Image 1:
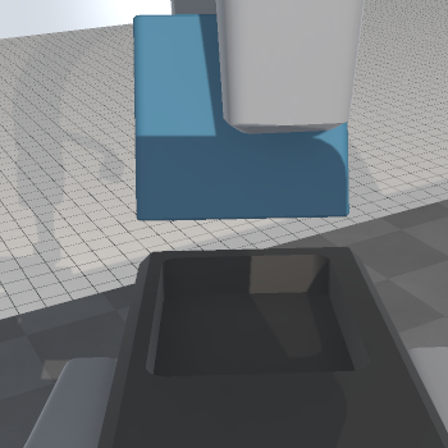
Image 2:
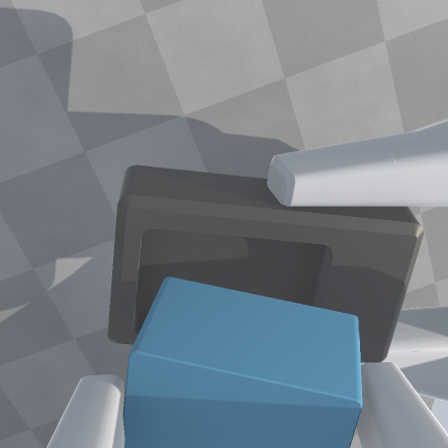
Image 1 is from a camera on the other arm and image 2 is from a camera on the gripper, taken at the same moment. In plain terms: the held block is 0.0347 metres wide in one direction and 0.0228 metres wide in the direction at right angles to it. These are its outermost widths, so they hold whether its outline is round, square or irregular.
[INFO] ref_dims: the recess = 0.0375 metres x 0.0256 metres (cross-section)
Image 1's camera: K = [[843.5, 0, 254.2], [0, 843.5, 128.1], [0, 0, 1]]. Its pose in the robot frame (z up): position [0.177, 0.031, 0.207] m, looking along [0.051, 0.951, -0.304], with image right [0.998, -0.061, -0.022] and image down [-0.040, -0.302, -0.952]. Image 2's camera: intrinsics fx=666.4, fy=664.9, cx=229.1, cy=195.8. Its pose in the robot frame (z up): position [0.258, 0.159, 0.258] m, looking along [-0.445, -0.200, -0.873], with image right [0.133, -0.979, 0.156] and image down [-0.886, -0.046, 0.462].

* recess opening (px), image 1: (251, 305)
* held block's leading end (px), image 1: (239, 205)
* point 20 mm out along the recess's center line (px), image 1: (250, 159)
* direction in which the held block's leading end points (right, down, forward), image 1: [0.02, 1.00, -0.01]
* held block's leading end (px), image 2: (250, 347)
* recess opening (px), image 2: (231, 292)
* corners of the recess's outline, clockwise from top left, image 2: (142, 227), (335, 245), (310, 350), (131, 336)
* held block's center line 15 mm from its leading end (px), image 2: (239, 403)
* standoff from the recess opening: 15 mm
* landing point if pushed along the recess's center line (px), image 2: (244, 300)
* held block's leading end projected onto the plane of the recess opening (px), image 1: (240, 314)
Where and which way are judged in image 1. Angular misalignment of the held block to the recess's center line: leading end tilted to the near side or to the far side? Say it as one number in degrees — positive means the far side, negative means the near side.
-12
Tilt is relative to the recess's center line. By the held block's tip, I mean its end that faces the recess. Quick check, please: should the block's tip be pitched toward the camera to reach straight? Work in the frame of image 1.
No
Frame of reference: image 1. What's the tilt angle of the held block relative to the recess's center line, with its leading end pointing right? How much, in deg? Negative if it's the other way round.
0
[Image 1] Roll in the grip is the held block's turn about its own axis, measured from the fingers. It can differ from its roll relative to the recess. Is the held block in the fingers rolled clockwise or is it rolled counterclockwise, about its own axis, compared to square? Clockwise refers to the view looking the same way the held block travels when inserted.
clockwise
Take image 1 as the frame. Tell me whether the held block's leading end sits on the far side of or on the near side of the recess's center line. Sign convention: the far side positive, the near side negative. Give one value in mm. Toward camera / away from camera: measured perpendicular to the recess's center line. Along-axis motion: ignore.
-3
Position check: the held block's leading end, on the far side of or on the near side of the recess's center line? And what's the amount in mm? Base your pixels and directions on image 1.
3 mm to the near side
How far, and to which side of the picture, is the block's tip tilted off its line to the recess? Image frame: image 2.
12° to the right
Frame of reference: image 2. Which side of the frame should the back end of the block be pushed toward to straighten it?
Right
